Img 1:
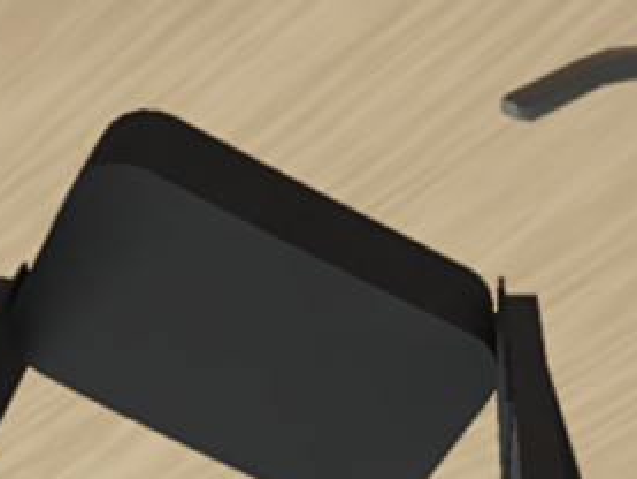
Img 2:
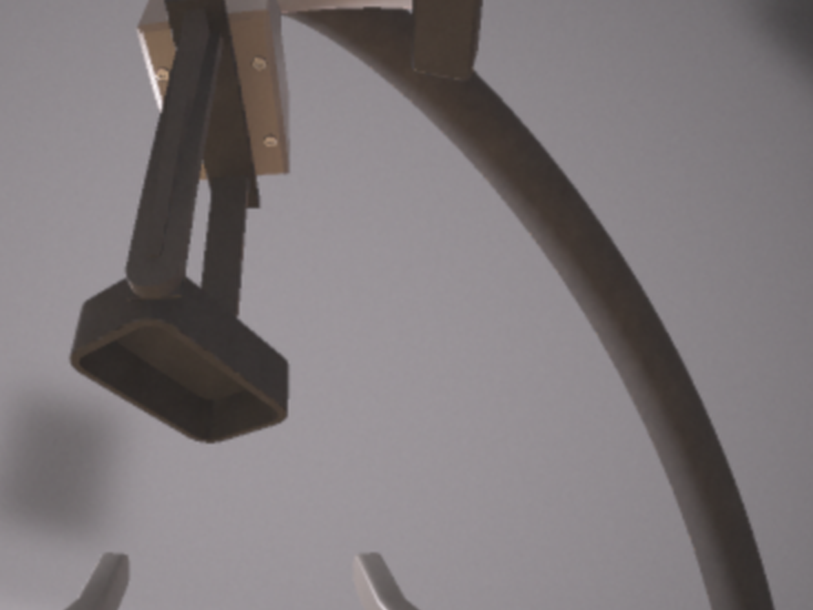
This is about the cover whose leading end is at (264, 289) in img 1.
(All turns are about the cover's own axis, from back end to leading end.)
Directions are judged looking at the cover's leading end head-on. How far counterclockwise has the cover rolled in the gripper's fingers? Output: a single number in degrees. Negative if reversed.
+29
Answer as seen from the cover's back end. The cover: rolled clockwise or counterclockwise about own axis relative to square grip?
Clockwise
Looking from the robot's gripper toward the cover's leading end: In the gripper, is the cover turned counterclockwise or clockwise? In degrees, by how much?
Clockwise, 29°
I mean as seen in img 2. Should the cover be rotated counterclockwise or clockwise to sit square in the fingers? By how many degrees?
Clockwise, 29°
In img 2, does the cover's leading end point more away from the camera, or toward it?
Toward
